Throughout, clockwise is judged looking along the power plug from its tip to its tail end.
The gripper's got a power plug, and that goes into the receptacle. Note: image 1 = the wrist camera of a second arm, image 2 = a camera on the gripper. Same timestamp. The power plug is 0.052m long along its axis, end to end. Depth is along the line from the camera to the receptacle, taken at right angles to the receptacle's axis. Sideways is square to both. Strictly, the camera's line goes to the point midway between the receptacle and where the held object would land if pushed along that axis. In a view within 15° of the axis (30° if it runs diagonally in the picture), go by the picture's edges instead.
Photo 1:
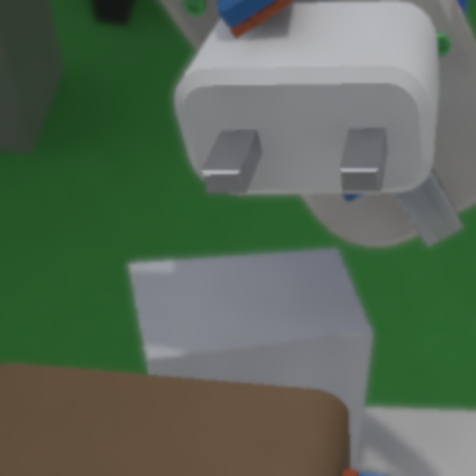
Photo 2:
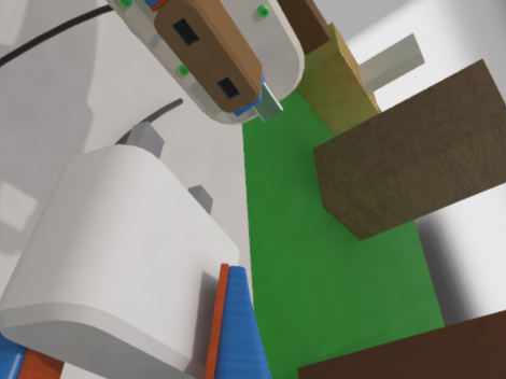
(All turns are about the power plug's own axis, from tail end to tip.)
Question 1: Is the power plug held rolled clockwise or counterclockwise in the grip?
clockwise
